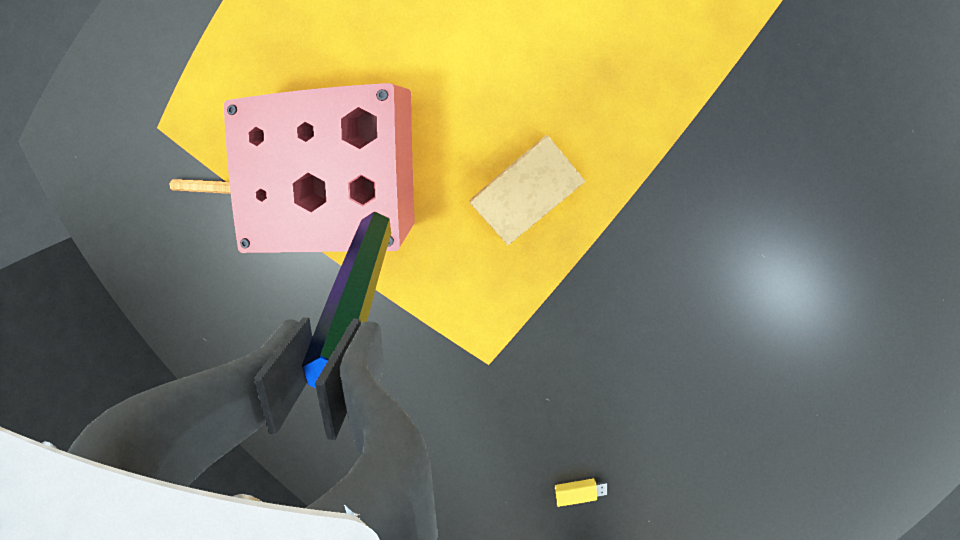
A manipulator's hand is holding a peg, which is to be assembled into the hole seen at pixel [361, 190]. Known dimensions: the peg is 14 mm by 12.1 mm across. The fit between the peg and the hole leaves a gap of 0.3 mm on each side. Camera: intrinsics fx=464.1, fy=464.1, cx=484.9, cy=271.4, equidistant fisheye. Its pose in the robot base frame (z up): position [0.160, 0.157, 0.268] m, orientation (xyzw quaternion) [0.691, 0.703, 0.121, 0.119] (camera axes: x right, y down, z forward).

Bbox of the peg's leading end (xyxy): [361, 211, 391, 240]
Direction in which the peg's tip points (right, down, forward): [-0.05, -0.52, 0.86]
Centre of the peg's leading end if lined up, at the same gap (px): (342, 203)

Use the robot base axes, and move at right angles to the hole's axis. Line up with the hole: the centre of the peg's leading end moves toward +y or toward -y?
-y

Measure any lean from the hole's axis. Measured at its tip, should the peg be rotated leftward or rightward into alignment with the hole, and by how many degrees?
Rightward, 2.8°

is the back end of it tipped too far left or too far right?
right

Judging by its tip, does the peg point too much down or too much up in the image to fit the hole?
up

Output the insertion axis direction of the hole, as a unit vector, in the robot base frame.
[0.00, 0.00, -1.00]

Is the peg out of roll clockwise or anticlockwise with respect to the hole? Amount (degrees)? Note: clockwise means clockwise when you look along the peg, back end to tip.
Anticlockwise, 1.1°

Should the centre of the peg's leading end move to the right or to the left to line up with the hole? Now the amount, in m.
Left, 0.014 m

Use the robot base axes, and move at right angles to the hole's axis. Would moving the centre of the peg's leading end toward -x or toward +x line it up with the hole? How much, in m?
-x, 0.010 m

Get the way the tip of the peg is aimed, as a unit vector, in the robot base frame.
[-0.20, -0.05, -0.98]

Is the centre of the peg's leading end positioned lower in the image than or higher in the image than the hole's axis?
Lower

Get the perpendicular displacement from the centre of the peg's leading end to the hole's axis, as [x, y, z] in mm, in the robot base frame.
[-9.8, -14.4, 0.0]
